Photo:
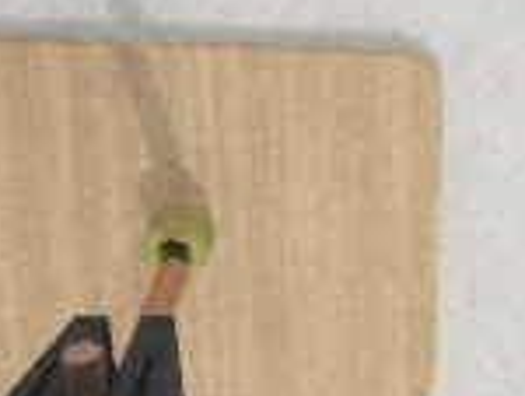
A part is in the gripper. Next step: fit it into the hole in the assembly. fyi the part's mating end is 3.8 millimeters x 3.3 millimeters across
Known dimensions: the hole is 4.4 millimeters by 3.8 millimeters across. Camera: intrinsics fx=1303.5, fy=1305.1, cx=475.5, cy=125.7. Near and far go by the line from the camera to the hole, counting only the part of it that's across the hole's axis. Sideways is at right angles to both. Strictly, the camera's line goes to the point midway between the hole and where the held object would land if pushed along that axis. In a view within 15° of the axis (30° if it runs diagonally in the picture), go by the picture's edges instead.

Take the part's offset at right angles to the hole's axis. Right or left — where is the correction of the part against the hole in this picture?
Left

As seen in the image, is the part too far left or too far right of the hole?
Too far right

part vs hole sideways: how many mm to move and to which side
0.9 mm, left
